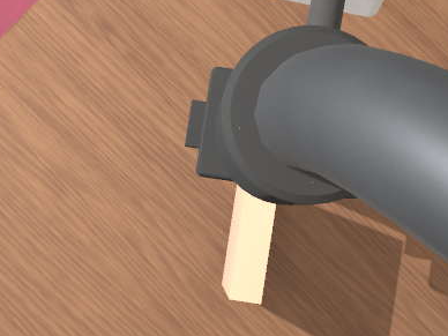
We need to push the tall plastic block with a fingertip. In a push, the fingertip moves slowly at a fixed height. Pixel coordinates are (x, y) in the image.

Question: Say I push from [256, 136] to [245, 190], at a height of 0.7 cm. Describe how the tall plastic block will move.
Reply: It slides along with almost no turn.
